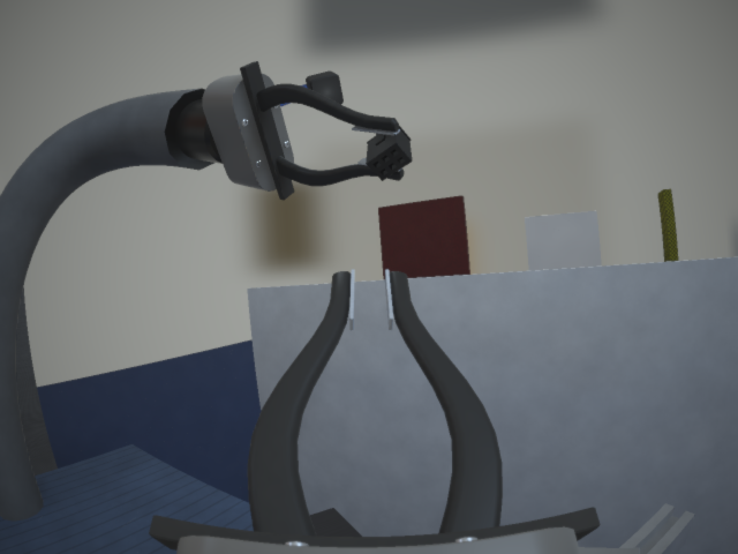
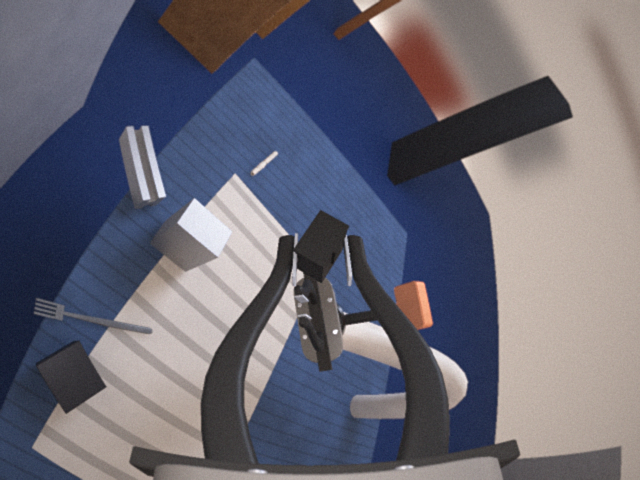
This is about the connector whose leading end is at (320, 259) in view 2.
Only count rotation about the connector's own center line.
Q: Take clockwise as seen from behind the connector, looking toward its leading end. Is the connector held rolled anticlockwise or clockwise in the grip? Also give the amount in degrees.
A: clockwise, 32 deg
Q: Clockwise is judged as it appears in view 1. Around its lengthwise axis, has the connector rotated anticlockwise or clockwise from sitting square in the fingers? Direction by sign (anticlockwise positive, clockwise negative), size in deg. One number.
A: +32
